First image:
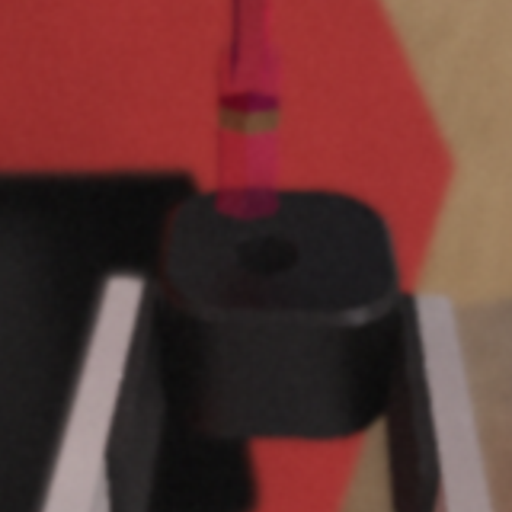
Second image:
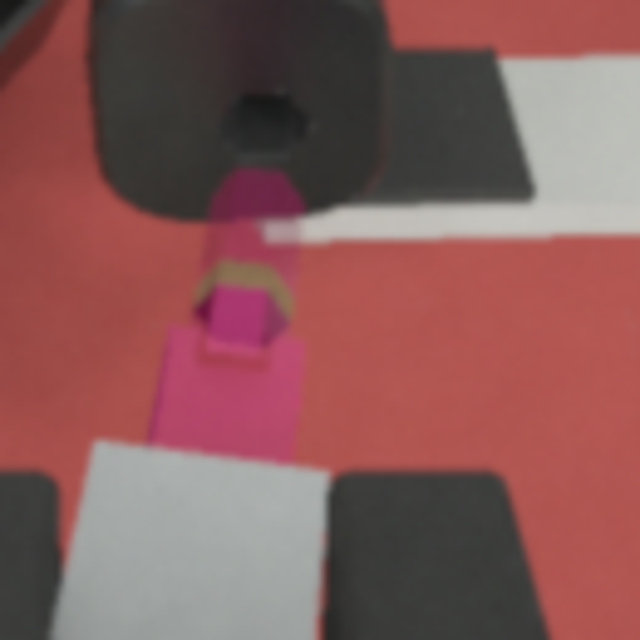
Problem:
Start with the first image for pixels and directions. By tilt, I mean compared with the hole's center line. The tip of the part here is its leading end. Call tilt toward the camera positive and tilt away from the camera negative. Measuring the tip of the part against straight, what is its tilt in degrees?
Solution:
+9°
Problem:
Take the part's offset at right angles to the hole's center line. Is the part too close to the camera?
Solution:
No.
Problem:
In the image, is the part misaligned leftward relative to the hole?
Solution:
Yes
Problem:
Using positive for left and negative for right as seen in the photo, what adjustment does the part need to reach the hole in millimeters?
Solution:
-2 mm
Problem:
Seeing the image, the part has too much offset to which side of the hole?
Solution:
The left
